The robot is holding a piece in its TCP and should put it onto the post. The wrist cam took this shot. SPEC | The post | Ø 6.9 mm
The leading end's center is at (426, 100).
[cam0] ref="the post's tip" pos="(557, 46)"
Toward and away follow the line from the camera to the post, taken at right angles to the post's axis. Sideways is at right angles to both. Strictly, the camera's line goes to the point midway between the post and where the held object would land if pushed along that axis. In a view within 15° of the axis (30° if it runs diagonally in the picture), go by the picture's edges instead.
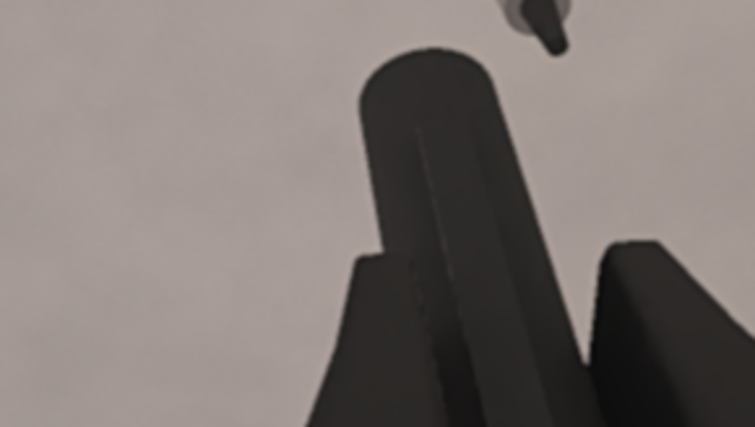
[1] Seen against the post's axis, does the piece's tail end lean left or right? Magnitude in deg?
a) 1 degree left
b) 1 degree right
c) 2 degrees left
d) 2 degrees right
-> c
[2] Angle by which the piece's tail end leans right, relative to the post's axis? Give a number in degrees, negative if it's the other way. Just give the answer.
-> -2
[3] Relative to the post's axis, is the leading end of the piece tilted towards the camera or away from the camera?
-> Towards
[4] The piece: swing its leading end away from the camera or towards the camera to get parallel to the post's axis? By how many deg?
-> Away, 6 degrees
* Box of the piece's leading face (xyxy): [357, 45, 495, 152]
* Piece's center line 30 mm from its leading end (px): (497, 390)
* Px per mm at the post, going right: 11.8
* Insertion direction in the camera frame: [-0.04, -0.44, 0.90]
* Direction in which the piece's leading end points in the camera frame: [-0.04, -0.53, 0.85]
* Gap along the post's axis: 0.8 mm
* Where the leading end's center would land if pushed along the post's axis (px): (424, 95)
